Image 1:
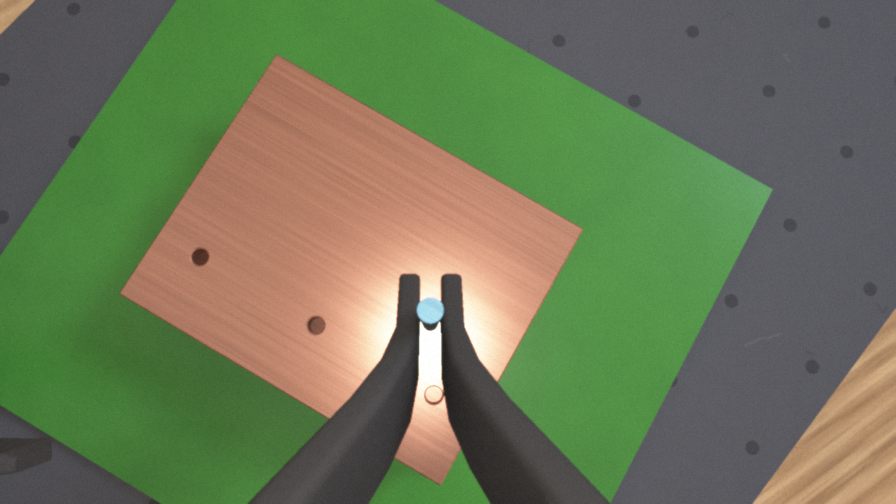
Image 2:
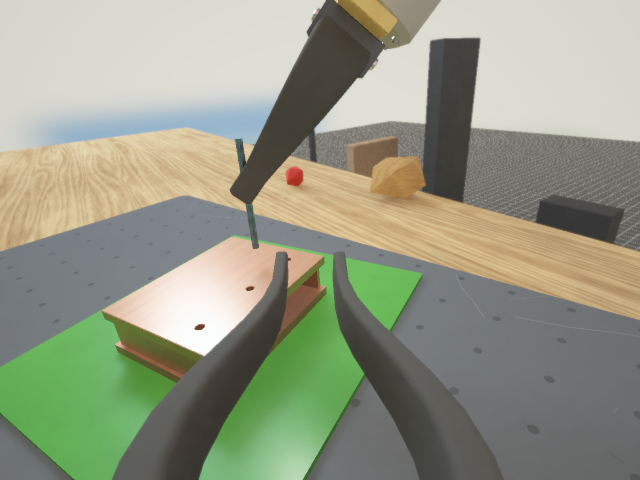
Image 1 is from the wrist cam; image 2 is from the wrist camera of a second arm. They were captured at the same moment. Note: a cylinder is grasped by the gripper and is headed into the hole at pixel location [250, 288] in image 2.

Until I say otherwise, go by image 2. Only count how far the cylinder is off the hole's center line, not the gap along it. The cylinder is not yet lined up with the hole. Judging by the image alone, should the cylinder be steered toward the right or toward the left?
Toward the left
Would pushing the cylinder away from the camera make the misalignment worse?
Yes
